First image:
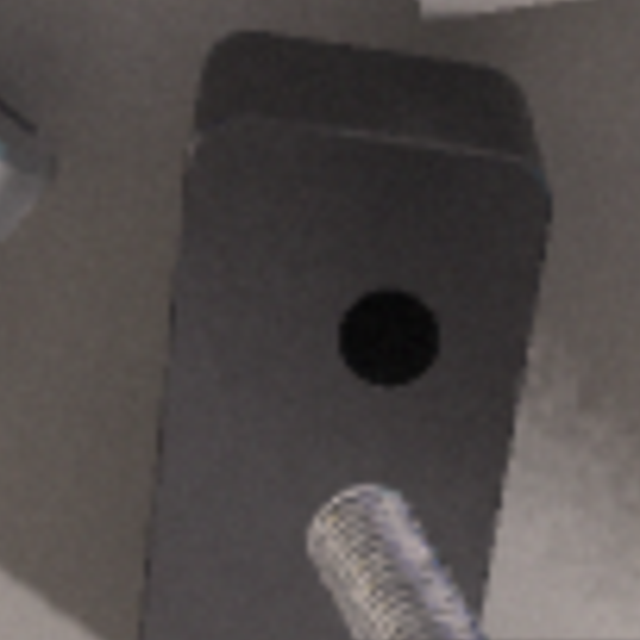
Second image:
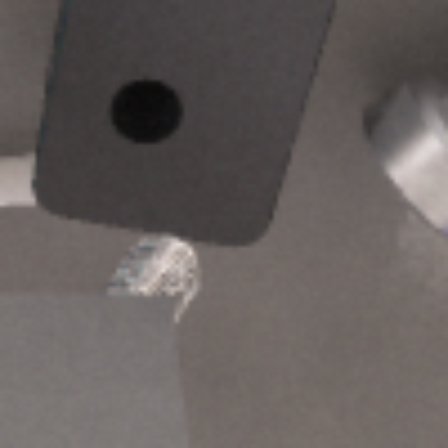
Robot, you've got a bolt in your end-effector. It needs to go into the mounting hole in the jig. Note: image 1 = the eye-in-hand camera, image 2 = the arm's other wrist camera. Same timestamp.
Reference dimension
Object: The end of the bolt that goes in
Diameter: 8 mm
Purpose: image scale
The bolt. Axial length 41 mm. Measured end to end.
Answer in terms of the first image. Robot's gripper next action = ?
Tilt the bolt's rear end 16 degrees to the left and 9 degrees nearer to the camera, pivoting on its leading end. Shift the bolt 2.8 mm to the right and 1.7 mm nearer to the camera. Then slide it straight in.
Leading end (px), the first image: (360, 530)
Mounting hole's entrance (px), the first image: (389, 338)
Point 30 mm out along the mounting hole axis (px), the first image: (397, 477)
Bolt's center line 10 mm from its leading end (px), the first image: (402, 605)
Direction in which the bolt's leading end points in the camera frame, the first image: [-0.34, -0.62, 0.71]
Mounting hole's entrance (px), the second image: (146, 112)
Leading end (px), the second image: (165, 268)
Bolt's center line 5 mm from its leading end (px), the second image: (151, 288)
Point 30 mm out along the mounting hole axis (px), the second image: (139, 251)
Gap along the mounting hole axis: 35.6 mm
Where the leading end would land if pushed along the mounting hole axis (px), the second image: (170, 99)
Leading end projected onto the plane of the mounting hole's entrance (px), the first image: (356, 359)
